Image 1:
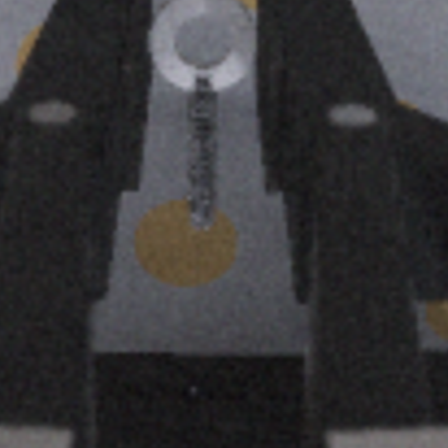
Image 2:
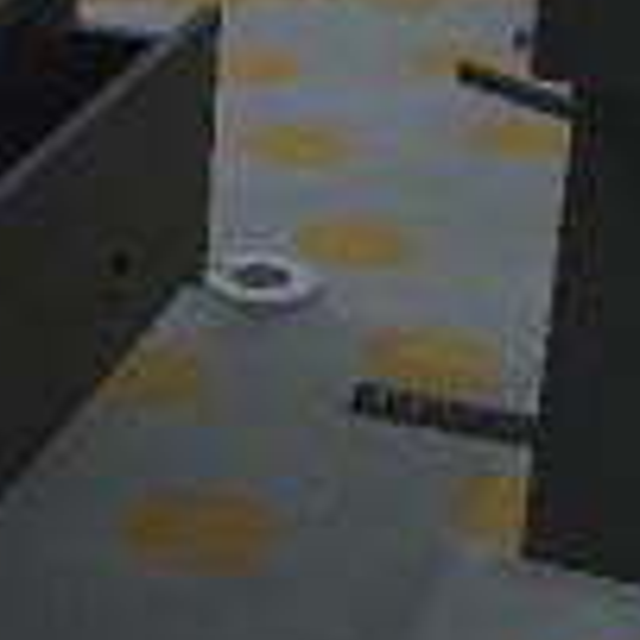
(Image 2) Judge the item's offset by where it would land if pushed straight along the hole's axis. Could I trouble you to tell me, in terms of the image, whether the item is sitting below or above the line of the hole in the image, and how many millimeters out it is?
Below, 7.5 mm
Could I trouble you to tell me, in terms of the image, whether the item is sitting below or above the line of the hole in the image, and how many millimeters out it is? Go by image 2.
Below, 7.5 mm
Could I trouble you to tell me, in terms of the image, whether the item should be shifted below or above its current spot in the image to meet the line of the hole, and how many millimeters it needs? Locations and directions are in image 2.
Above, 7.5 mm
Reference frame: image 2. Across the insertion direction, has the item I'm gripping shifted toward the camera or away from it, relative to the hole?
It has shifted away from the camera.
